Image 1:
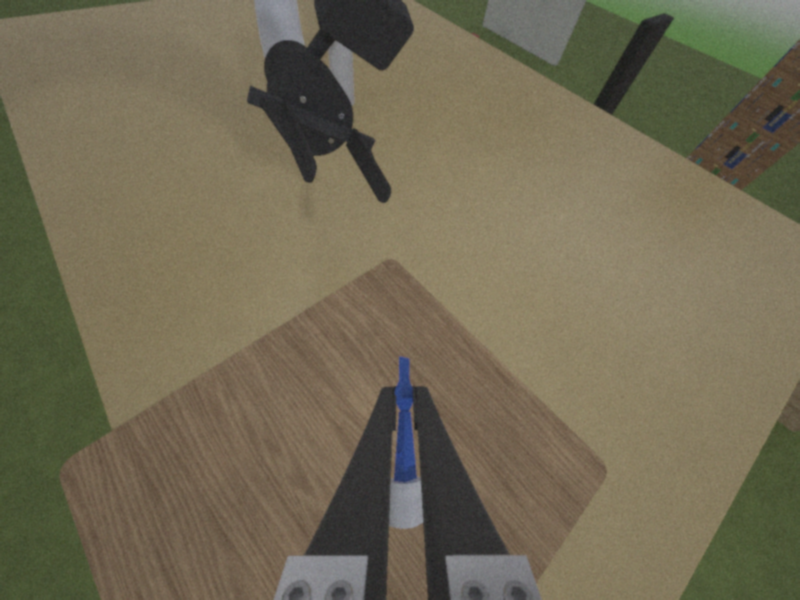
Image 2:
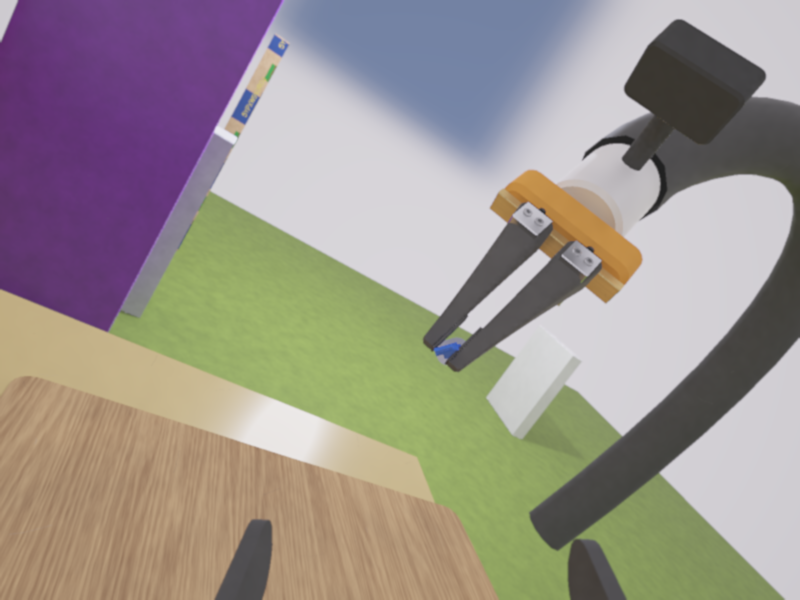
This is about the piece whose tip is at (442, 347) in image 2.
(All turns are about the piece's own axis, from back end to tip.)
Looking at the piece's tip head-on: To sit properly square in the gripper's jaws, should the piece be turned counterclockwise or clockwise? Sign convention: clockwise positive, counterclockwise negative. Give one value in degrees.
-32
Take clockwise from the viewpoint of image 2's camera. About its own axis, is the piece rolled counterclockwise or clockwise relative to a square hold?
clockwise
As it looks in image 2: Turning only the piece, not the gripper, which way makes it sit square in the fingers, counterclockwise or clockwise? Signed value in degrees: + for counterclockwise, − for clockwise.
32
